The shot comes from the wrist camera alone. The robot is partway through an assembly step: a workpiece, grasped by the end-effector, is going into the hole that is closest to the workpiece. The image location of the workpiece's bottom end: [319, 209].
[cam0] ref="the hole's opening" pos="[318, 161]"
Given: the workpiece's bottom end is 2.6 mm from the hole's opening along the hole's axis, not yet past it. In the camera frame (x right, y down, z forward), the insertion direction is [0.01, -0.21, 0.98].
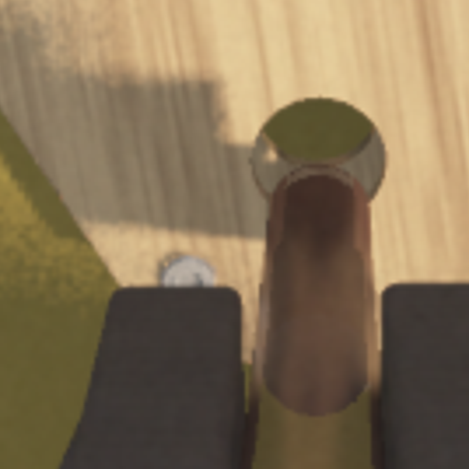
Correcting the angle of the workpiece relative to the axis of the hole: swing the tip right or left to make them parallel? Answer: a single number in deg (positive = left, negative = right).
1
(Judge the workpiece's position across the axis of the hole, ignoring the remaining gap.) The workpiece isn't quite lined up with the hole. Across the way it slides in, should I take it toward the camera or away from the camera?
toward
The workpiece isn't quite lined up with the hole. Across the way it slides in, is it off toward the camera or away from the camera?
away
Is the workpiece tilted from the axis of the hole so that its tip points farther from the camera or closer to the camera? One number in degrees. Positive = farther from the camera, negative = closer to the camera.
2
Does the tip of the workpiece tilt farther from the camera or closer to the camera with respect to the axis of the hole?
Farther
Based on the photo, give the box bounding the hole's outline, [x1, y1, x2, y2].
[250, 97, 386, 225]
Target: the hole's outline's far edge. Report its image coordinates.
[320, 224]
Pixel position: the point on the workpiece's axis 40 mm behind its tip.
[314, 411]
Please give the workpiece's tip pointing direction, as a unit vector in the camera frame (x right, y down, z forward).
[0.03, -0.17, 0.98]
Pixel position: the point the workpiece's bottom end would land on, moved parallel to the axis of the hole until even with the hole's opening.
[319, 198]
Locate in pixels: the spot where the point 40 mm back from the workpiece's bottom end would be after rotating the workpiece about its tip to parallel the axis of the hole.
[326, 432]
